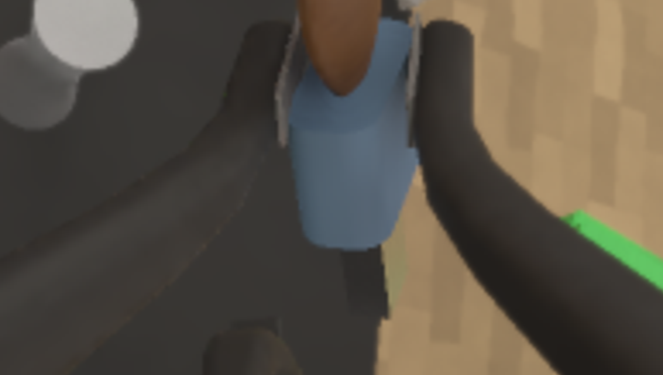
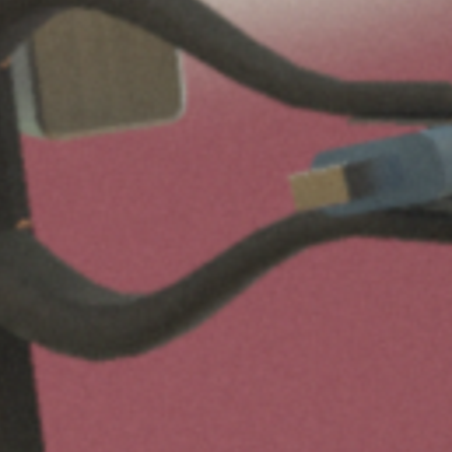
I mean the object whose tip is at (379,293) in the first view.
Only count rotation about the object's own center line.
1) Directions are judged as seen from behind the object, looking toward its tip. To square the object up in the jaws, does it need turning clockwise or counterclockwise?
counterclockwise
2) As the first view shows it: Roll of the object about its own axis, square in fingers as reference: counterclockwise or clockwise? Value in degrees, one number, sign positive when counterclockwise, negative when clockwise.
-10.9
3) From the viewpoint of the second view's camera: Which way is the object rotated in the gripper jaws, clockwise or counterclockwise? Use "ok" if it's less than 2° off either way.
counterclockwise
